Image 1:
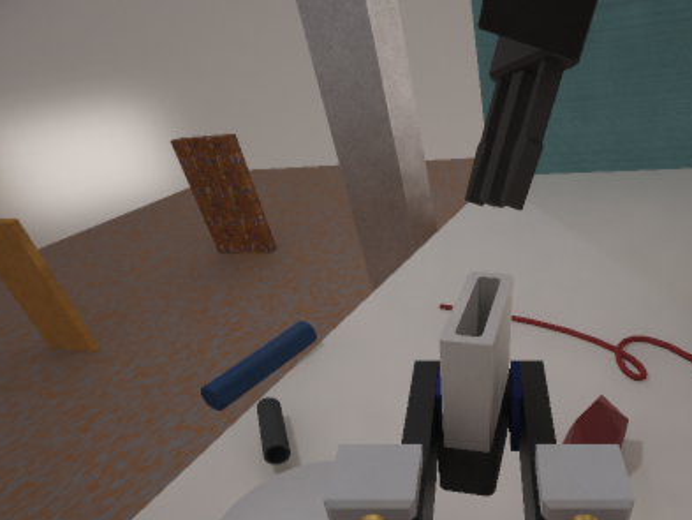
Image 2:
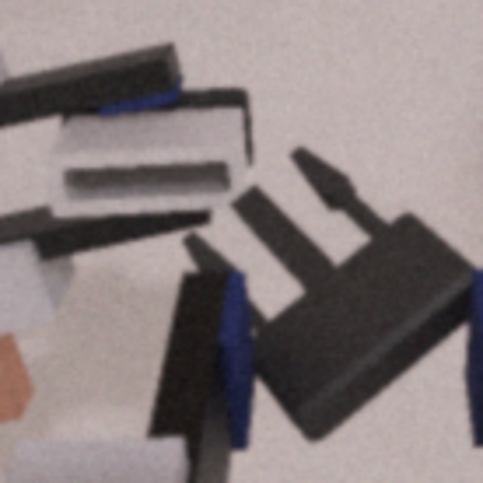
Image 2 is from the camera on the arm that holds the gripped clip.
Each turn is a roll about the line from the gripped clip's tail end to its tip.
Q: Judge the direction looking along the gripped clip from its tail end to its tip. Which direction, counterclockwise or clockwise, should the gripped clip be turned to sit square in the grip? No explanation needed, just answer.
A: Clockwise
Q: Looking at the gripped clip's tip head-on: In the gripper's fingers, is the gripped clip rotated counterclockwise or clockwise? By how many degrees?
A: Clockwise, 26°
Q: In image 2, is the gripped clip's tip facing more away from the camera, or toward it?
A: Away
